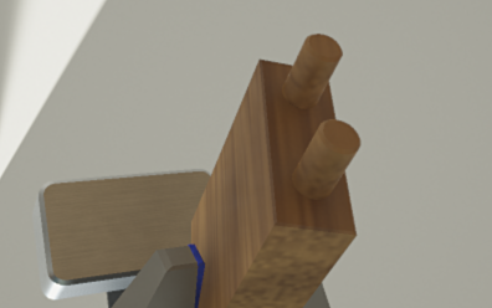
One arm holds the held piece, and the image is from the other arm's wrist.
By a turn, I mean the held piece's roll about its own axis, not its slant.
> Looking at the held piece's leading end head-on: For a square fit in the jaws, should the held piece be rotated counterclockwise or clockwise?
Counterclockwise

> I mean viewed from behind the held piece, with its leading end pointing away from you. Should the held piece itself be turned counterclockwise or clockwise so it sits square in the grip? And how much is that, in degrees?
Clockwise, 15°

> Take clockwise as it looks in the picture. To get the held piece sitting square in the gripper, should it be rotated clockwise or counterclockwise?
Counterclockwise

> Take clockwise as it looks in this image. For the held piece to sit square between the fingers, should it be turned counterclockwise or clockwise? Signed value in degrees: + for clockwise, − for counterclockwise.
-15
